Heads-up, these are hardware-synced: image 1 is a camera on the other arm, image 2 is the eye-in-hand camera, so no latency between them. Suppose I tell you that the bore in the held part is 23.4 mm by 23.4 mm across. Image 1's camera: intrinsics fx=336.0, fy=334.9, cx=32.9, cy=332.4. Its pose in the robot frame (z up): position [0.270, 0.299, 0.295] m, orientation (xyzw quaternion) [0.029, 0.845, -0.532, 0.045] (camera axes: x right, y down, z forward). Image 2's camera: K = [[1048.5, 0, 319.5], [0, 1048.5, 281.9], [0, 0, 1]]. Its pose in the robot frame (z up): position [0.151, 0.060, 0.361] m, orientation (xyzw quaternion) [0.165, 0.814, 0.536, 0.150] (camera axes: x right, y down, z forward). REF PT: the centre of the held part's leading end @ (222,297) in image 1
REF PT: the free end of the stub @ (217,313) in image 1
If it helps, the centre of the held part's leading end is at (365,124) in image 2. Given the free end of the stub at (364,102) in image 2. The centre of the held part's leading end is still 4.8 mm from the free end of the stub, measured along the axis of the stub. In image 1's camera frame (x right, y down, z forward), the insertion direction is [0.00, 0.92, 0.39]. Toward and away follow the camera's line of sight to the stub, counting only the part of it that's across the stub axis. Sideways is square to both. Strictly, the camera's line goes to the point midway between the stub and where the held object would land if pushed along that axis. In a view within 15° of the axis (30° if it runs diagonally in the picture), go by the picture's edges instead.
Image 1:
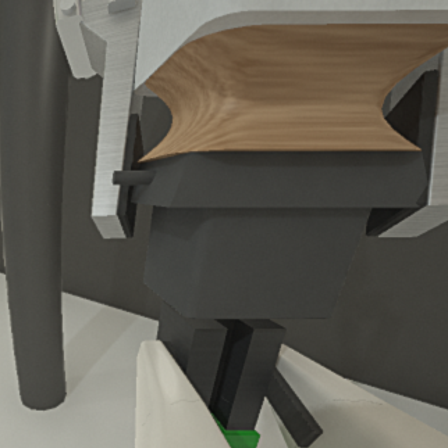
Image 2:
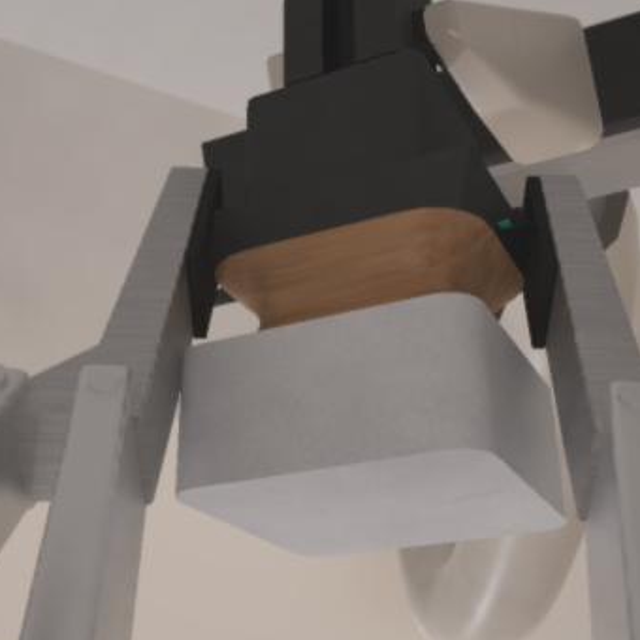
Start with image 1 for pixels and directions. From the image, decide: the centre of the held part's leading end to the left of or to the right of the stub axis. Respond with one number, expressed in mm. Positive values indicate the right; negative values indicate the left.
0.2

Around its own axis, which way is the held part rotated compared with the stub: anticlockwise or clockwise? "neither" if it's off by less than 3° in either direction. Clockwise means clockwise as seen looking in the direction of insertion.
neither

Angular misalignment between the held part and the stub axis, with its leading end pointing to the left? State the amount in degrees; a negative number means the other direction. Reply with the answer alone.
0

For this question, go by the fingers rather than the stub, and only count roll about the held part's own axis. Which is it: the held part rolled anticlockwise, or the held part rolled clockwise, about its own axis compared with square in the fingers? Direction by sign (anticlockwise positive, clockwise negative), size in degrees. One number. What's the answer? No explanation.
24
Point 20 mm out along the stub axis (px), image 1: (234,238)
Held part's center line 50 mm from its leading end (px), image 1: (274,68)
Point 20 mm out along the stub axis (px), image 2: (367,192)
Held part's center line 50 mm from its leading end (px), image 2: (374,374)
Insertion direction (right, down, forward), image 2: [-0.01, -0.89, 0.46]
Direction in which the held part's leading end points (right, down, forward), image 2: [-0.01, -0.89, 0.46]
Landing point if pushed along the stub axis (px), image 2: (364,103)
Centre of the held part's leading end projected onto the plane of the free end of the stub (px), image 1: (218,313)
